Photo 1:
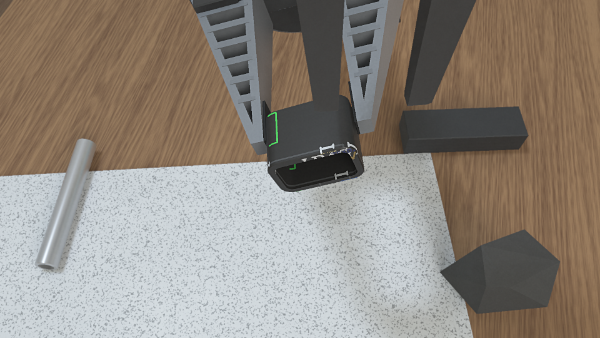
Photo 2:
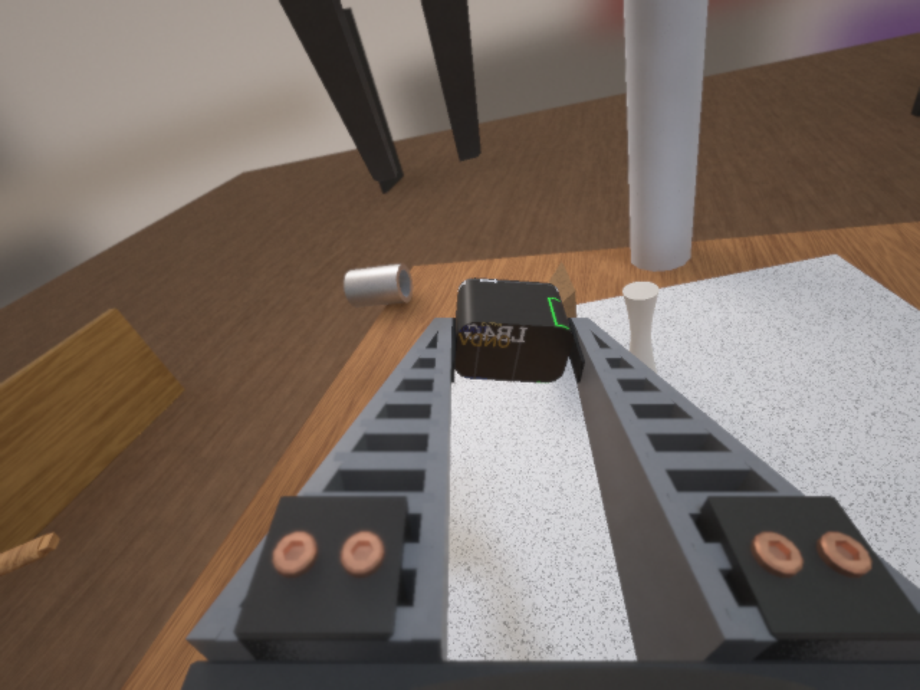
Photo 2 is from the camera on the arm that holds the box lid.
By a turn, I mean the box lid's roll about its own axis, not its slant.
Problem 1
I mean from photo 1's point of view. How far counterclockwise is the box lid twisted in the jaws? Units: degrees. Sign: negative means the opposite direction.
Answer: +4.4
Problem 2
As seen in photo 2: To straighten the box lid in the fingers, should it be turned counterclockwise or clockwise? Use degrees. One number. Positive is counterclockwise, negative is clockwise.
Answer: +4.4
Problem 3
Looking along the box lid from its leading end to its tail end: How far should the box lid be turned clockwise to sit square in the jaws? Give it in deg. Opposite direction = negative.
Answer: +4.4
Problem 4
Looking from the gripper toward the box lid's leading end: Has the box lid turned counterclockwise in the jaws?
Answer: no
